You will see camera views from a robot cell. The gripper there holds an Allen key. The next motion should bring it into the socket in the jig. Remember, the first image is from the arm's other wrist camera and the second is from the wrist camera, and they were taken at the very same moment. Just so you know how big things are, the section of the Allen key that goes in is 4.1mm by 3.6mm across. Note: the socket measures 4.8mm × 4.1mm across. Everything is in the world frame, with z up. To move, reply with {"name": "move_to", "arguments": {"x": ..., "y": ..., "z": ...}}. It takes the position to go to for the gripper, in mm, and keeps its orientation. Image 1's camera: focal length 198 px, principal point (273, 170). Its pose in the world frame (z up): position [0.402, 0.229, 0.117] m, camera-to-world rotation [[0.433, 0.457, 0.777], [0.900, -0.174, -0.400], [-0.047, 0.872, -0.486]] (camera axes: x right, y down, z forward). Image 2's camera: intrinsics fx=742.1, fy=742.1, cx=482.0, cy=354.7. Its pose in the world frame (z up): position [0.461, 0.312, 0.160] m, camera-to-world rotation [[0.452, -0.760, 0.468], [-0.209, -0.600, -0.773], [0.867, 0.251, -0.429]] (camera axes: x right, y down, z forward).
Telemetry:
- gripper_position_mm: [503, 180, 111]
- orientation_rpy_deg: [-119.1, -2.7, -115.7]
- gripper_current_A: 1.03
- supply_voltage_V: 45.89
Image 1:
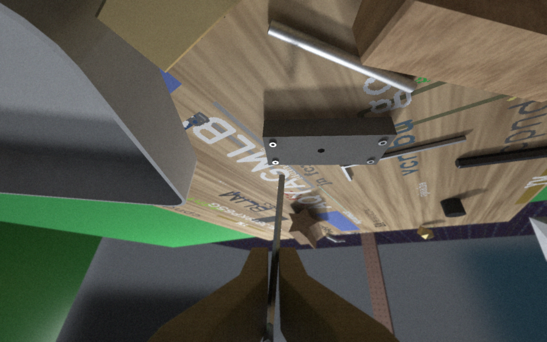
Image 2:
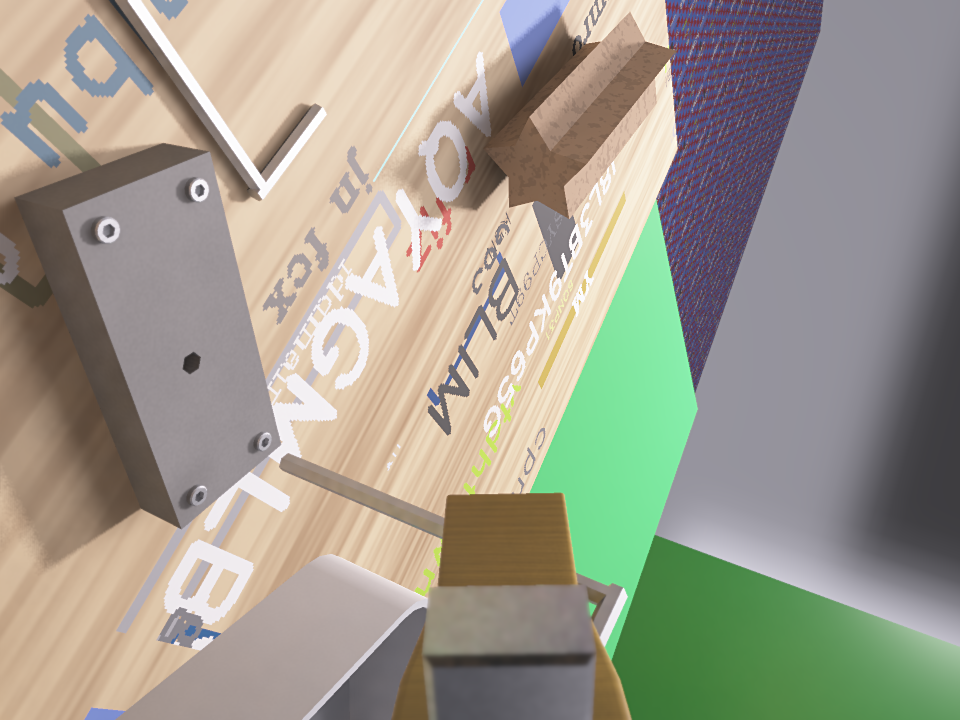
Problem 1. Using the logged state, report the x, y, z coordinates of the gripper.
[503, 180, 111]
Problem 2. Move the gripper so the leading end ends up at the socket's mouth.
{"name": "move_to", "arguments": {"x": 507, "y": 204, "z": 96}}
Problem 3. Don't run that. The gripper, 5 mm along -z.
{"name": "move_to", "arguments": {"x": 503, "y": 180, "z": 106}}
